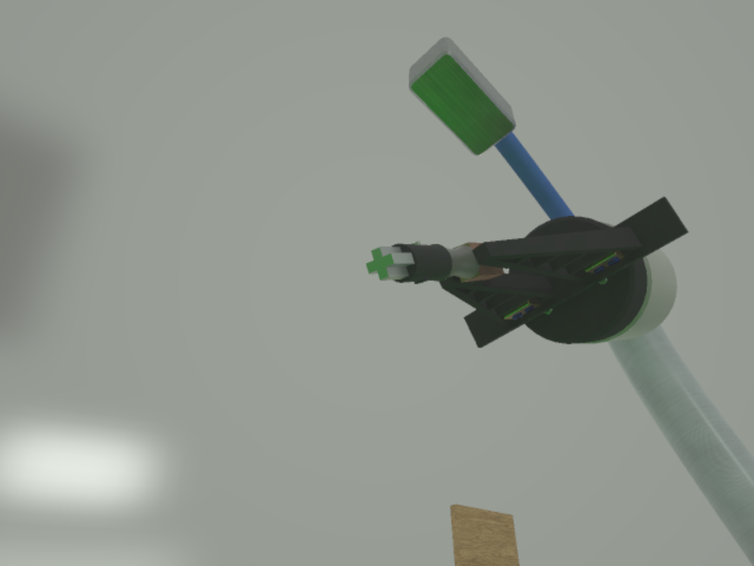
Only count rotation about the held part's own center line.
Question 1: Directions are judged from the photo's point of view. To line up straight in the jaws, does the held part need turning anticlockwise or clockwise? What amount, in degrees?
12.0° anticlockwise

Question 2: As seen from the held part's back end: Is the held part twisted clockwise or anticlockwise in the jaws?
Anticlockwise
